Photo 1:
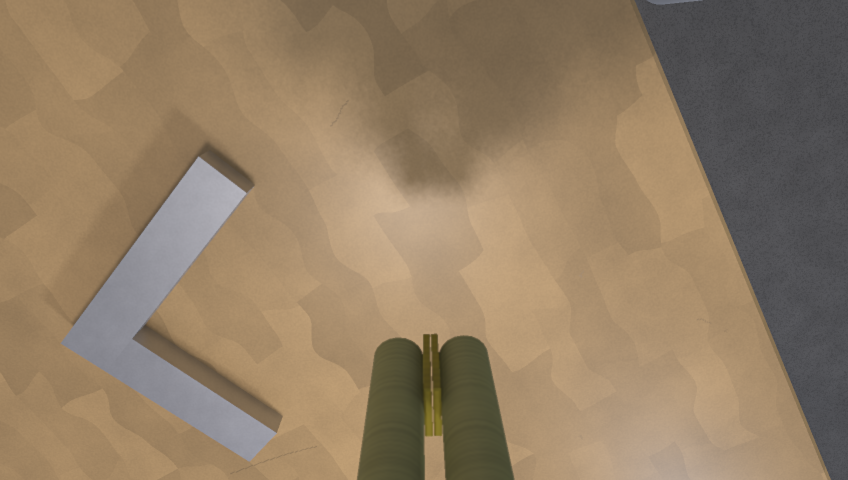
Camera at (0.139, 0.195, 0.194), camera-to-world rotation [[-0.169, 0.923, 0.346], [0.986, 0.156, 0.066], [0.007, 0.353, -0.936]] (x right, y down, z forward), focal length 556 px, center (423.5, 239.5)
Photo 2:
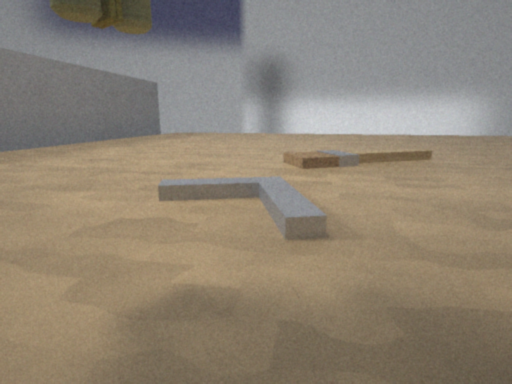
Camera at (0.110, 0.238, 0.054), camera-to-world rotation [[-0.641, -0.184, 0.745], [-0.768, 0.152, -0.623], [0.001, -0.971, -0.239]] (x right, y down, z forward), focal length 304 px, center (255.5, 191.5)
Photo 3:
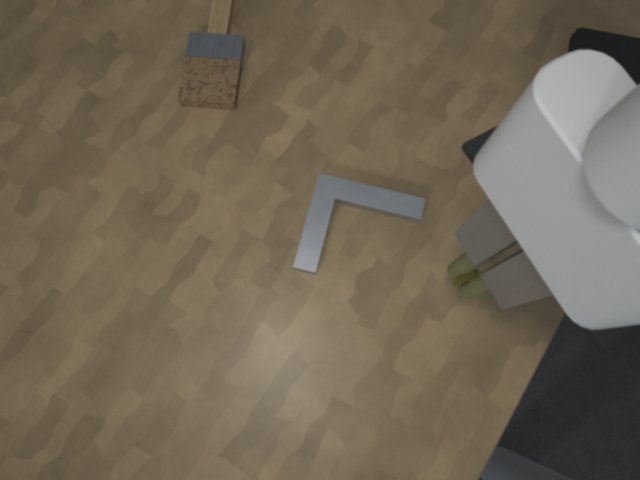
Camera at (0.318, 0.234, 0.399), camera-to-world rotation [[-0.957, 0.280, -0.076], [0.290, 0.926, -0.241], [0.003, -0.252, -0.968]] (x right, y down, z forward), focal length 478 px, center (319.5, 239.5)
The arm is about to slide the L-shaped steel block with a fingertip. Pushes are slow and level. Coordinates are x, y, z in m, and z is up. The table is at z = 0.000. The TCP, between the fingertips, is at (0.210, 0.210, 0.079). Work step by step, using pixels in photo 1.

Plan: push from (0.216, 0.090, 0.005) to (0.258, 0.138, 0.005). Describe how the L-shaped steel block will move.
Center of mass: (174, 322)
Path: (89, 203) to (223, 327)
Looking along the push, its line passes 0.012 m left of the center of mass.
Pushing on the left turns it clockwise.
Answer: It slides, and turns clockwise by about 35° (seen from above).
